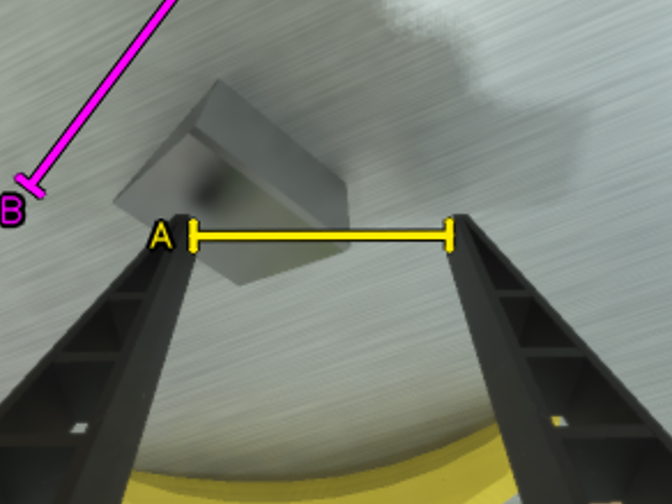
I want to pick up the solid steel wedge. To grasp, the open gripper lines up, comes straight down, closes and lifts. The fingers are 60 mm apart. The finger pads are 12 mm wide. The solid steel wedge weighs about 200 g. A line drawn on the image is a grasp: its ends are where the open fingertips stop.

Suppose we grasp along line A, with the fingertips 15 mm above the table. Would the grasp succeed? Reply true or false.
false
